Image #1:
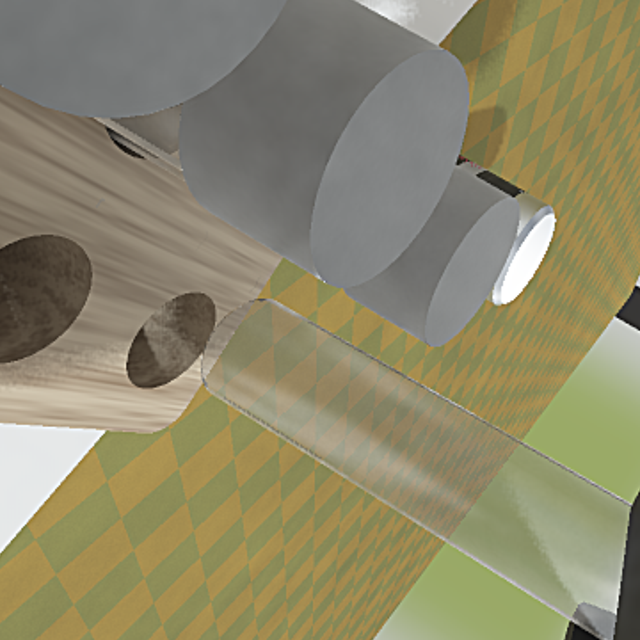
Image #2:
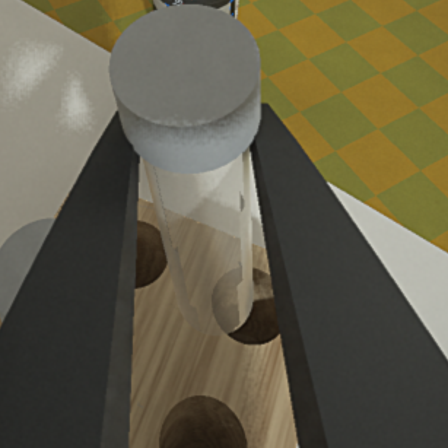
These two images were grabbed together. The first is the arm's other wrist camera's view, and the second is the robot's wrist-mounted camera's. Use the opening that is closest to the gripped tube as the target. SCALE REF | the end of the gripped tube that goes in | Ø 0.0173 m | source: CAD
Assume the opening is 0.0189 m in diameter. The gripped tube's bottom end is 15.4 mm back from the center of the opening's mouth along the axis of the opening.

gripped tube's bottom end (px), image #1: (242, 345)
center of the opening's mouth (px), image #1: (173, 340)
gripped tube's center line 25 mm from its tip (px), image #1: (367, 421)
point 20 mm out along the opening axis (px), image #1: (268, 401)
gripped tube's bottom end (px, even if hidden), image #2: (214, 294)
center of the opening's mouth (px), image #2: (249, 304)
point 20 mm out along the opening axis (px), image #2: (255, 262)
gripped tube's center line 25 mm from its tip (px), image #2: (208, 249)
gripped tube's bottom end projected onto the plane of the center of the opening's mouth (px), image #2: (212, 325)
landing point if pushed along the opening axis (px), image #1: (165, 297)
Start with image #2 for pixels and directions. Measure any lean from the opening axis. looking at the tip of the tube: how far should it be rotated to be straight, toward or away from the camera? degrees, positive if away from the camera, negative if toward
-7°
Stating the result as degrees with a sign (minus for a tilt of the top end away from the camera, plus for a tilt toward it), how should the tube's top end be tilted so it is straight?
-7°
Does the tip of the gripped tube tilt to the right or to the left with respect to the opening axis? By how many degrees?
4° right
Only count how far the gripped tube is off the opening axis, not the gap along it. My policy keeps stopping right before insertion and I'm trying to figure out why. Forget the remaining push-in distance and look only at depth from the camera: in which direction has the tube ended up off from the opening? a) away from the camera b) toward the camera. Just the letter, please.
b
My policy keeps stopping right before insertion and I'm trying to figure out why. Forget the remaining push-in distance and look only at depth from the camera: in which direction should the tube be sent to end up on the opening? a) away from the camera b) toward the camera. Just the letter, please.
a
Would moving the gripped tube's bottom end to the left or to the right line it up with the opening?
right
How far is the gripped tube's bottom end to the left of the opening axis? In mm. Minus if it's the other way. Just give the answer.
+8
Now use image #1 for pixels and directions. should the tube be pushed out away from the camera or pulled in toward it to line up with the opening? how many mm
pushed out away from the camera, 9 mm
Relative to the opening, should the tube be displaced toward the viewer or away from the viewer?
Away from the viewer
